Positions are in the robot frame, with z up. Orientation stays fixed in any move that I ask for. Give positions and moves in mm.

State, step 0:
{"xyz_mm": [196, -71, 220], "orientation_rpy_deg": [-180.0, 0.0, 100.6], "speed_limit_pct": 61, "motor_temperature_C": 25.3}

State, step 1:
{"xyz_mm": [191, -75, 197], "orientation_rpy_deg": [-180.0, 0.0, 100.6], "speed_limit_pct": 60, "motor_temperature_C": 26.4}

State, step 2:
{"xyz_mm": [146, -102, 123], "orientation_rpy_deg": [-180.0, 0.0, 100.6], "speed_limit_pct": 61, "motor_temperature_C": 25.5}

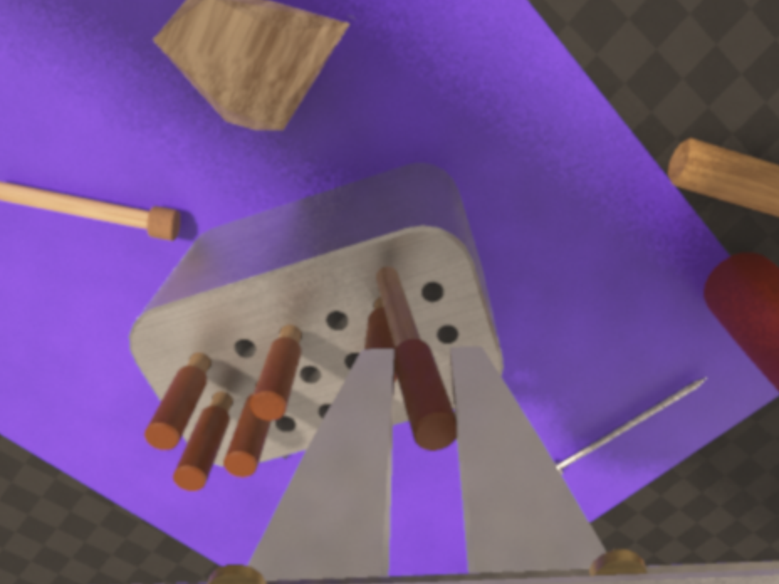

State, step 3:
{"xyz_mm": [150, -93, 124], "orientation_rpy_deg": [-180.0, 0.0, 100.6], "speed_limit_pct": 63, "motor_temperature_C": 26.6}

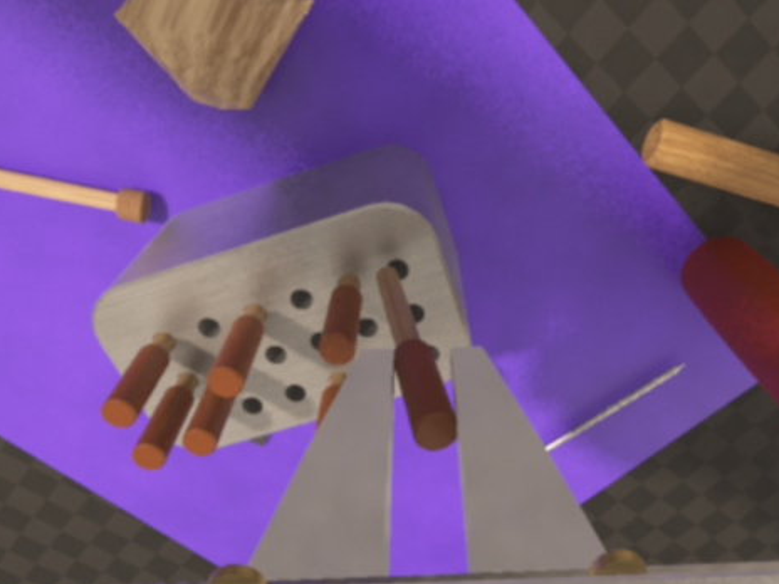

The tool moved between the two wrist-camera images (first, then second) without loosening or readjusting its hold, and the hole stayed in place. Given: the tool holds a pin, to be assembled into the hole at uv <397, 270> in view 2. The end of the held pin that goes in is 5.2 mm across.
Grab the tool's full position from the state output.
[150, -93, 124]

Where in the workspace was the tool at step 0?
[196, -71, 220]

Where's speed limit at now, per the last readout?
63%
